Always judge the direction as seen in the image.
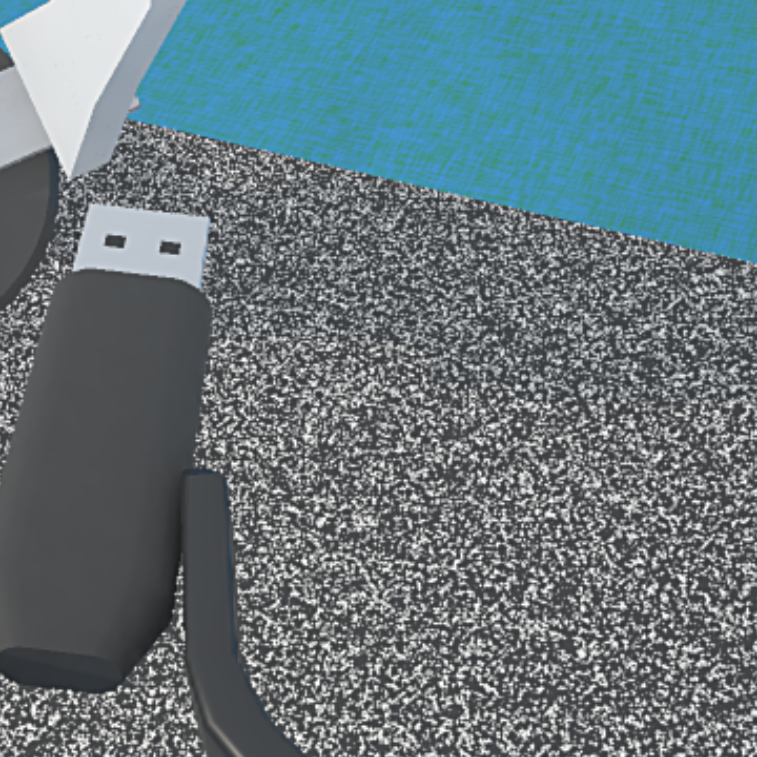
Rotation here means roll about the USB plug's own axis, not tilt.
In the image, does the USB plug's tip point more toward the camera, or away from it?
away

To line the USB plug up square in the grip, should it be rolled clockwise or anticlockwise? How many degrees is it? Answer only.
anticlockwise, 10.1°

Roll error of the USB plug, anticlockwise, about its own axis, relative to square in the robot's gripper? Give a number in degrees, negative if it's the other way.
-10.1
